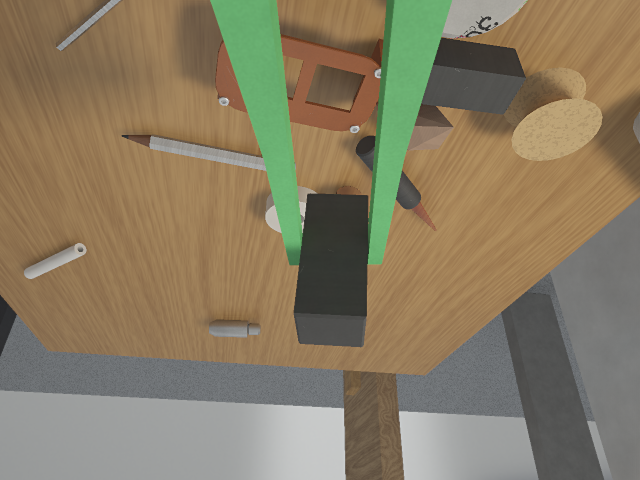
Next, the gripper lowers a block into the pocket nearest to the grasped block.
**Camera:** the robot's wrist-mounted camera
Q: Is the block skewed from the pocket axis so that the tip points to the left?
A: no
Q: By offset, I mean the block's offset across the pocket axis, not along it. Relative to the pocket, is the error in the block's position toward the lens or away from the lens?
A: Toward the lens
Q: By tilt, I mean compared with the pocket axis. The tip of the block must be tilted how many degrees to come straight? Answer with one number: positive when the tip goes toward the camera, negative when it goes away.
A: +2°
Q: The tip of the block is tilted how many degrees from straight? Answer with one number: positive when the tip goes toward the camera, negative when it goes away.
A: -2°
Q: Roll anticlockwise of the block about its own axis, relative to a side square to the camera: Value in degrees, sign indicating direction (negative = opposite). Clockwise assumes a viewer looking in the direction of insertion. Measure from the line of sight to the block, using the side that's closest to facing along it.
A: 2
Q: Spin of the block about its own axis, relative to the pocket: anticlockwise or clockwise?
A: anticlockwise
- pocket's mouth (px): [334, 89]
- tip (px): [338, 211]
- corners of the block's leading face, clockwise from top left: [309, 193], [366, 195], [363, 229], [312, 227]
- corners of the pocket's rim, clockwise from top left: [317, 63], [365, 75], [350, 113], [304, 103]
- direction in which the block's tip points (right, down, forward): [0.07, -0.81, 0.58]
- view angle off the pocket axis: 39 deg
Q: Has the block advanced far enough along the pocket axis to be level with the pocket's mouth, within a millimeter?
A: no
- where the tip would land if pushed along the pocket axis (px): [335, 86]
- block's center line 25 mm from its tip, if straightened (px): [339, 266]
